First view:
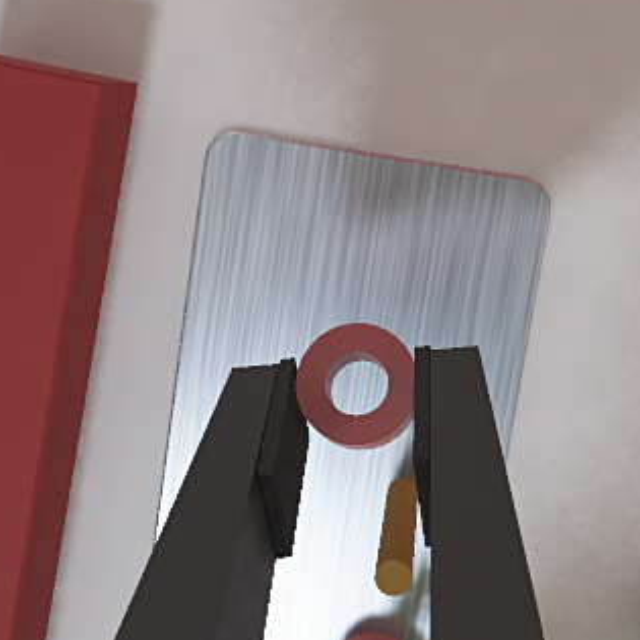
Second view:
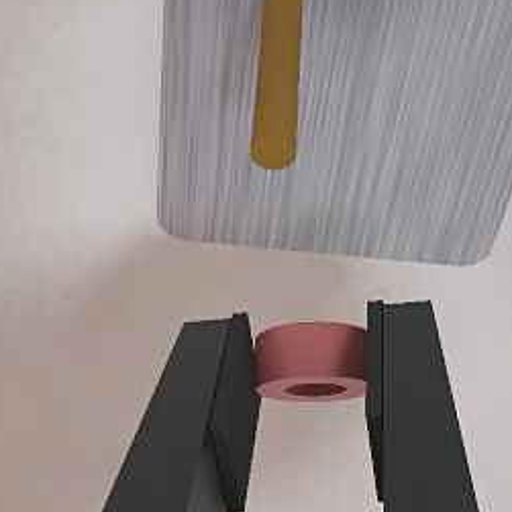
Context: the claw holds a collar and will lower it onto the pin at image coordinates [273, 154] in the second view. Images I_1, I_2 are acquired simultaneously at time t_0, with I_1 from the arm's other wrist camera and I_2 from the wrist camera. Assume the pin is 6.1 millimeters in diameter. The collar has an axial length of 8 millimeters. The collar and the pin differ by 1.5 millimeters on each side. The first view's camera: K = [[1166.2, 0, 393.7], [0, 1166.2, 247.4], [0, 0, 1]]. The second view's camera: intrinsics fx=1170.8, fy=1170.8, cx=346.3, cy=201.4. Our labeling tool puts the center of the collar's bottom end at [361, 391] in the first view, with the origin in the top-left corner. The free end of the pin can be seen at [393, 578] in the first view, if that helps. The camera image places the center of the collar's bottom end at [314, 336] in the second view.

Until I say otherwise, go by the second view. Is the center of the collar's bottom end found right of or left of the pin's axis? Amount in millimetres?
7 mm right

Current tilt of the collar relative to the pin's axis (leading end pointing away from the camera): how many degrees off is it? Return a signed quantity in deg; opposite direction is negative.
-23

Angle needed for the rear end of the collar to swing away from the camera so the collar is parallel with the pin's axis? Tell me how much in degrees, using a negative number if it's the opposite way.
-23

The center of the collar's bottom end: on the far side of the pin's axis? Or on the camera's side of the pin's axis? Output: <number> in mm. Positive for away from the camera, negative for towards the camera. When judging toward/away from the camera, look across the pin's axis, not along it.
32
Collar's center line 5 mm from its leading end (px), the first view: [358, 386]
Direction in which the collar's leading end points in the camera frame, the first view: [0.06, 0.26, 0.96]
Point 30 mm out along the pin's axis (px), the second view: [261, 331]
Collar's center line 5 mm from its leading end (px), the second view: [315, 369]
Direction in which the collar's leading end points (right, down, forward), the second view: [-0.03, -0.93, 0.36]
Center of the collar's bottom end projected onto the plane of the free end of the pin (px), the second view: [315, 306]
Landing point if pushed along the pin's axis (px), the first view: [364, 381]

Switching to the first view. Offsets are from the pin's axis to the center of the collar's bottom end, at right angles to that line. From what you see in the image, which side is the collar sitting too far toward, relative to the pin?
The left
